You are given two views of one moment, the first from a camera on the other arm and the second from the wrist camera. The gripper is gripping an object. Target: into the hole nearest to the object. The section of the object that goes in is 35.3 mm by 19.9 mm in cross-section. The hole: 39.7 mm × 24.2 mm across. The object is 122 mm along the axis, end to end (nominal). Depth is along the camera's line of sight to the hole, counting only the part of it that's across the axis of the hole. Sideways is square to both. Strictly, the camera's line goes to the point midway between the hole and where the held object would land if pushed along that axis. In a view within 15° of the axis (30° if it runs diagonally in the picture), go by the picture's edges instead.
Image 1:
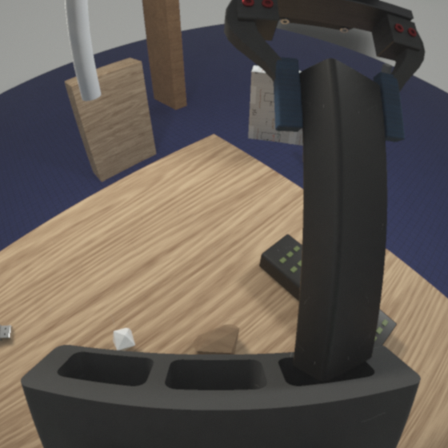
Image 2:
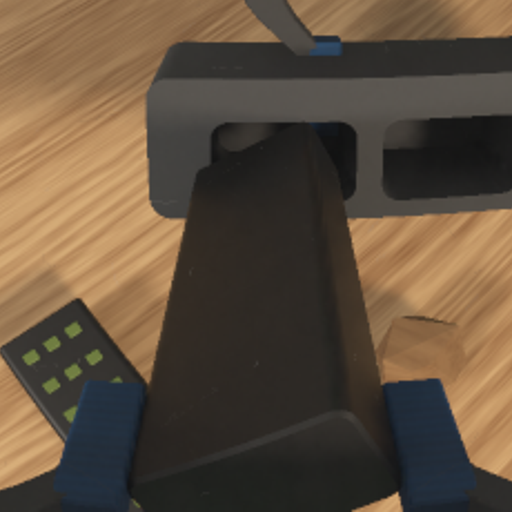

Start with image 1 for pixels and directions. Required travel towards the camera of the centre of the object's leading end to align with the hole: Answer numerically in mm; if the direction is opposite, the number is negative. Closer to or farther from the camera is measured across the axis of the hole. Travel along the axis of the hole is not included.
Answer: 5

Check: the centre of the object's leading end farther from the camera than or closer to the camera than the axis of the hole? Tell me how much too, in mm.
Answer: 5 mm farther

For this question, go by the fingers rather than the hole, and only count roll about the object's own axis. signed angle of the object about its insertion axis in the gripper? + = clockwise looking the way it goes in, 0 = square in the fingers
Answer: -27.6°

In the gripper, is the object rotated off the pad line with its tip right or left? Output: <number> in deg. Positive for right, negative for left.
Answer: -0.8

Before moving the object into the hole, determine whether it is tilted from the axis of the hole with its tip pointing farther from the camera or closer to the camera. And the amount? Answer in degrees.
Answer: 1.1 degrees closer

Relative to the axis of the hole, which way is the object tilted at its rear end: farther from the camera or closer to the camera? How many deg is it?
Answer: 1.1 degrees farther

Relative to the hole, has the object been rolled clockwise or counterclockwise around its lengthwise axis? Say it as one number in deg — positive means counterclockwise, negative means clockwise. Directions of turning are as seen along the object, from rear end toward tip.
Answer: 27.6
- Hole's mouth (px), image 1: x=326, y=367
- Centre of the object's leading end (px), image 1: x=334, y=361
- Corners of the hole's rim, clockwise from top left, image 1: x=276, y=358, x=355, y=350, x=379, y=374, x=287, y=387
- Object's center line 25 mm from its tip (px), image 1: x=341, y=308
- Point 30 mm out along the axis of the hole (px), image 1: x=334, y=301
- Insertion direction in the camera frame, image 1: [0.00, 1.00, 0.08]
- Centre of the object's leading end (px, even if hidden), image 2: x=266, y=175
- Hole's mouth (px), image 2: x=284, y=163
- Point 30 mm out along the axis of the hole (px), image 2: x=287, y=208
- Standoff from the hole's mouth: 1 mm
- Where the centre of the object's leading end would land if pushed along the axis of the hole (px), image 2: x=266, y=174
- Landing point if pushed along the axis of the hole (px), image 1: x=333, y=362
